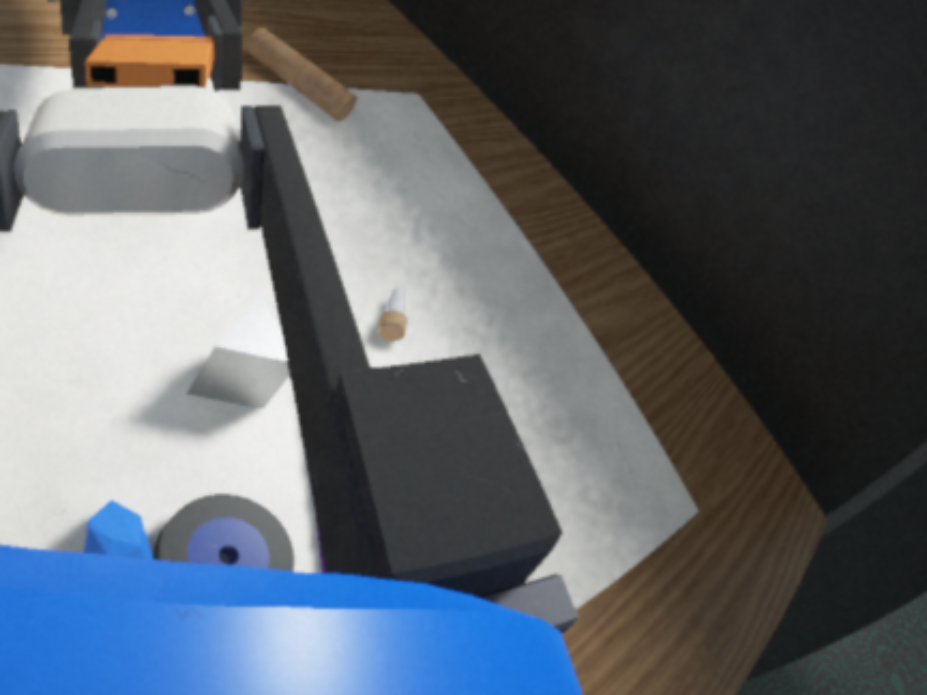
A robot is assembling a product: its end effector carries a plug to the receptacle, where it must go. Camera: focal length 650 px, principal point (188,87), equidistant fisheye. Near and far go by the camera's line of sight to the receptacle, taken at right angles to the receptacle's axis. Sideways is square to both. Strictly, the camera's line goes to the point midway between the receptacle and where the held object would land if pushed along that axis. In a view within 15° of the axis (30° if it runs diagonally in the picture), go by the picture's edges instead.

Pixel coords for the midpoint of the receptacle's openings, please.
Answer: (144,75)
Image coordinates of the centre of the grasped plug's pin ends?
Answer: (137,92)
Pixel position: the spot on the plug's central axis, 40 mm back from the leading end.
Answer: (127,178)
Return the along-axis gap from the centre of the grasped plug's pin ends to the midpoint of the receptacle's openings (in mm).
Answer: 10.3 mm
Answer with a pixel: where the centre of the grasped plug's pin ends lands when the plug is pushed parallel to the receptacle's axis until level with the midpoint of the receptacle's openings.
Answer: (144,77)
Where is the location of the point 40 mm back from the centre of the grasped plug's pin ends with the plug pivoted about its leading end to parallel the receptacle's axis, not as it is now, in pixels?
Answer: (96,173)
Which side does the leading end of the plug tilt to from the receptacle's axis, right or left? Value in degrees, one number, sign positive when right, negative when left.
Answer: -8
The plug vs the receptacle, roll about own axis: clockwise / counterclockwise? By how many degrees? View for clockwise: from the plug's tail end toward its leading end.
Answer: 0°
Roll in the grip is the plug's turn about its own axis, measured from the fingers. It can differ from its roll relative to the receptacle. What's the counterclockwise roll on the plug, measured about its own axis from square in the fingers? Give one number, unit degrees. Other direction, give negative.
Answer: 0
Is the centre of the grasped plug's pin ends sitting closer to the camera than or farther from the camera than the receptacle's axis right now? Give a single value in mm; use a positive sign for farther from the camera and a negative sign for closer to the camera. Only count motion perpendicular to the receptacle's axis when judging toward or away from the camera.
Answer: +0.3
